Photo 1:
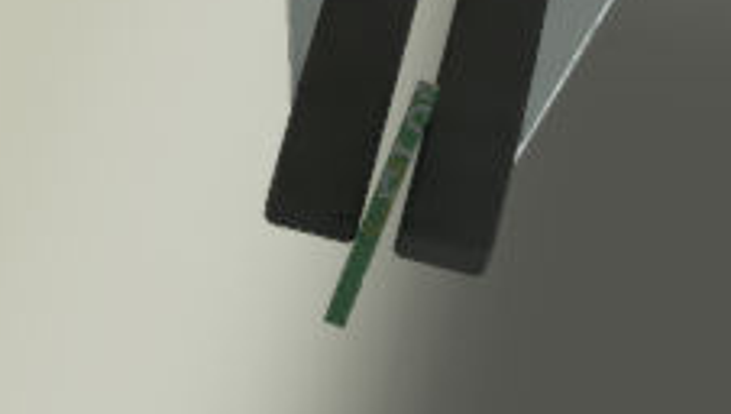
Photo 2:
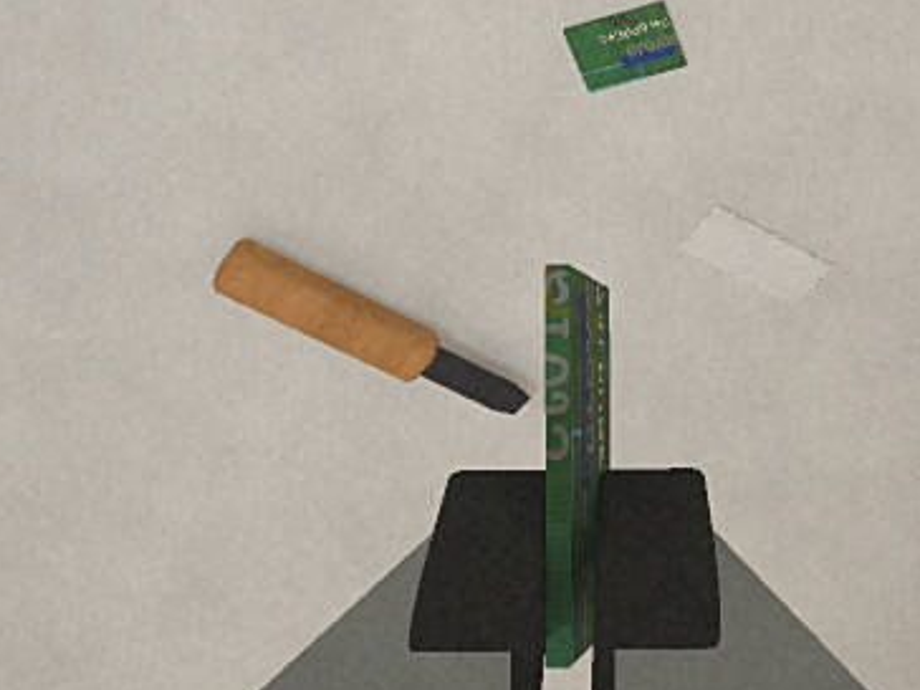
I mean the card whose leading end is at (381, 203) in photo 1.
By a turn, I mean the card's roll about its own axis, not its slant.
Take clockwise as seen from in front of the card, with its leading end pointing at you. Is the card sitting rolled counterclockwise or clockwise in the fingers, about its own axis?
Clockwise
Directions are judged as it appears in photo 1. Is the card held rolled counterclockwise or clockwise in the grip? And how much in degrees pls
Clockwise, 7.2°
